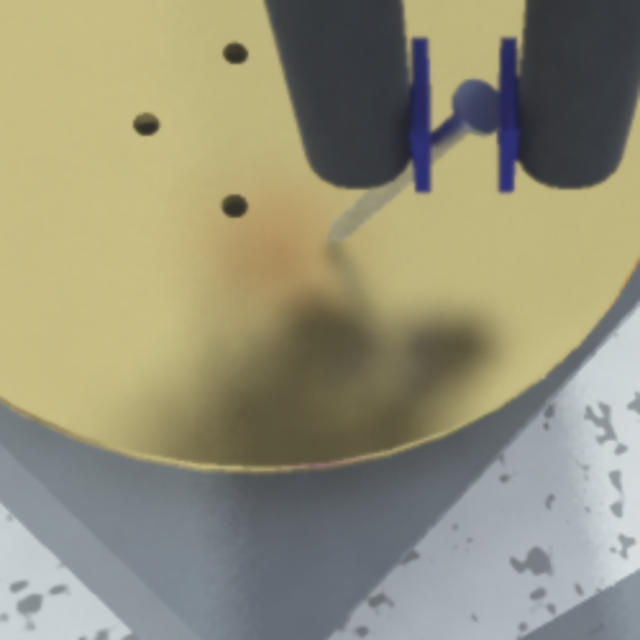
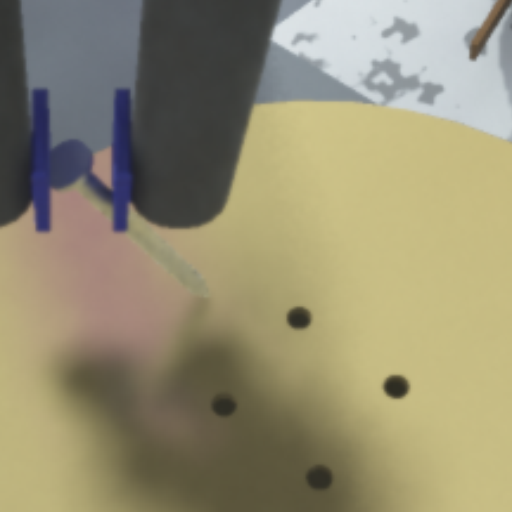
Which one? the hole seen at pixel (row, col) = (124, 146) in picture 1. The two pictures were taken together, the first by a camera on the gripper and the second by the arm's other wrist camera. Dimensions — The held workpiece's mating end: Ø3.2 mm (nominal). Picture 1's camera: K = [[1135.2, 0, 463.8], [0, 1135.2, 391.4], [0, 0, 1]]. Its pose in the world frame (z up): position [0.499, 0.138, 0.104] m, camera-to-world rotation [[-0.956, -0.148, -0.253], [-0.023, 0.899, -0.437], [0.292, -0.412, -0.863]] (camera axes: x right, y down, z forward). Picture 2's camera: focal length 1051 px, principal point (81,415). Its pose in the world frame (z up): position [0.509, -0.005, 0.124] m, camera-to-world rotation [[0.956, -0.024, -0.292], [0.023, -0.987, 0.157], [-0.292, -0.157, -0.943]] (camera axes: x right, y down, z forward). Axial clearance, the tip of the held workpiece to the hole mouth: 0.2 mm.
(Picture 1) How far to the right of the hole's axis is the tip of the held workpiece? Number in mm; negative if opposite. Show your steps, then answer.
Tip at (327,241), hole at (146,124)
Gap along the axis ≈ 0.2 mm
Pushed straight in, it lands at (327,241)
Its miss has a component of 176.3 px to the right
Scale that way ≈ 6.63 px/mm
Offset = 176.3 / 6.63 = 26.6 mm
So: +26.6
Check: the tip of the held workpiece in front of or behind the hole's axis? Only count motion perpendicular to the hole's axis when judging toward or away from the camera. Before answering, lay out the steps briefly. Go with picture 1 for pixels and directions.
Picture 1: tip at (327,241), hole at (146,124)
Picture 2: tip at (209,296), hole at (396,386)
Let g be the gap along the axis, d the offset away from picture 1's camera, and s the offset to the right in picture 1
s ≈ 26.6 mm
In picture 1 it looks -20.3 mm out along the axis: 0.5 g + 0.86 d - 0.12 s = -20.3
In picture 2 it looks 5.4 mm out along the axis: 0.34 g - 0.84 d - 0.43 s = 5.4
Solving: g = 0.2 mm, d = -20.0 mm
So: In front
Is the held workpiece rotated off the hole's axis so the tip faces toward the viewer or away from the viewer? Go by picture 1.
Away
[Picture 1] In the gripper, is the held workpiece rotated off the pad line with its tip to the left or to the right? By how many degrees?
30 deg left
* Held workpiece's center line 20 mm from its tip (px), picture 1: (385,190)
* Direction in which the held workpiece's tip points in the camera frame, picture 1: [-0.50, 0.24, 0.83]
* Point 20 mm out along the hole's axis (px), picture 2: (412,339)
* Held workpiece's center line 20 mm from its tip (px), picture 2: (155,246)
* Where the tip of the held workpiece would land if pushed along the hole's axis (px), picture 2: (209,296)
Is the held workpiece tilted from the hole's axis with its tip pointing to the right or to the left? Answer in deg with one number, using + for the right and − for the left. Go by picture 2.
+20
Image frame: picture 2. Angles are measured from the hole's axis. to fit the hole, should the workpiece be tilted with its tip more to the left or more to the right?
left
